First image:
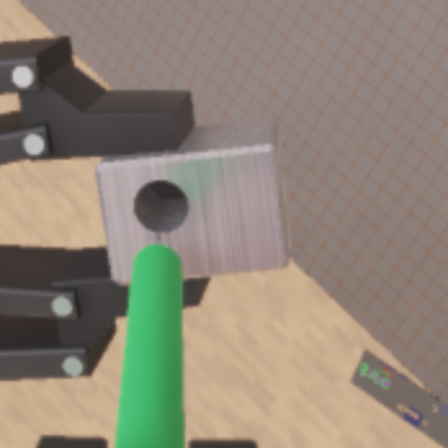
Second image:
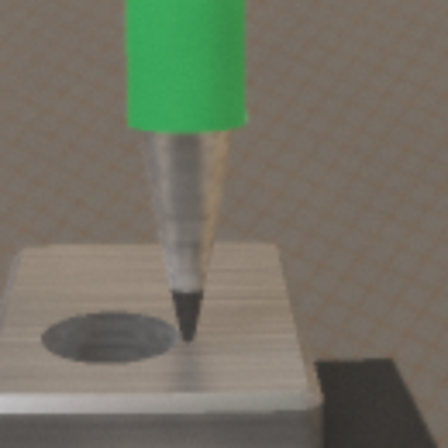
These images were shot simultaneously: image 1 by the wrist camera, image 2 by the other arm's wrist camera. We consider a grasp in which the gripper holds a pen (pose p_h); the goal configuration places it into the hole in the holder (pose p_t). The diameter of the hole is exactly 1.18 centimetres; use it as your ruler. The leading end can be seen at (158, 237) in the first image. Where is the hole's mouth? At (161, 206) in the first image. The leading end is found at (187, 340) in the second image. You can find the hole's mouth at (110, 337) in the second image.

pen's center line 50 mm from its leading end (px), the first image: (154, 329)
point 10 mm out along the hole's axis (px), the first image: (155, 221)
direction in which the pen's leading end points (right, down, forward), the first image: [0.03, -0.21, 0.98]
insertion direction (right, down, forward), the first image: [0.12, -0.21, 0.97]
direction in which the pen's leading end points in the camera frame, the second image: [0.01, 1.00, 0.01]
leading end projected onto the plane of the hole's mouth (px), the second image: (187, 342)
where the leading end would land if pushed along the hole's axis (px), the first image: (158, 237)
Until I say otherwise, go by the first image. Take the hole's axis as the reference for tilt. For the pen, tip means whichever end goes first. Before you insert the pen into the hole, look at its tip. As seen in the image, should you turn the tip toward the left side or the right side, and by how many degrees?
The right side, 5 degrees
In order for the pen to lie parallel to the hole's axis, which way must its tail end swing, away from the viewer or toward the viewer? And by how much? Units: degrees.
away, 2°
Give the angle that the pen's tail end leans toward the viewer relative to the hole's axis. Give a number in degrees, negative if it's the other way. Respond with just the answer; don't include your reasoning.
2
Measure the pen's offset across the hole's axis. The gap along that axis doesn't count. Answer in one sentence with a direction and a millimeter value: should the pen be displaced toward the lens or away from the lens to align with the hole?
It should be displaced 7 mm toward the lens.
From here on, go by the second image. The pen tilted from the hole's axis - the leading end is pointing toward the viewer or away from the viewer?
toward
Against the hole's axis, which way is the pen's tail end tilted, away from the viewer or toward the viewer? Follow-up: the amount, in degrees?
away, 6°
